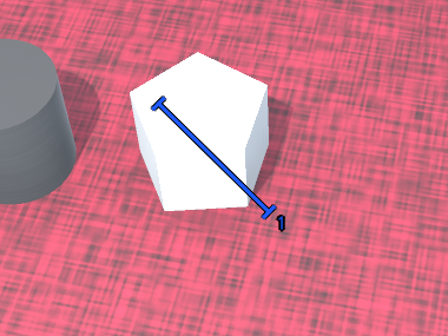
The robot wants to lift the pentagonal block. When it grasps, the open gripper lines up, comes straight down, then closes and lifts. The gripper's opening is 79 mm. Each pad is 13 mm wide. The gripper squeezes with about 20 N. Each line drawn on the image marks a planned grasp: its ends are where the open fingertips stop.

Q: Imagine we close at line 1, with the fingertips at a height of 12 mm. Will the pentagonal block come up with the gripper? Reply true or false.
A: true
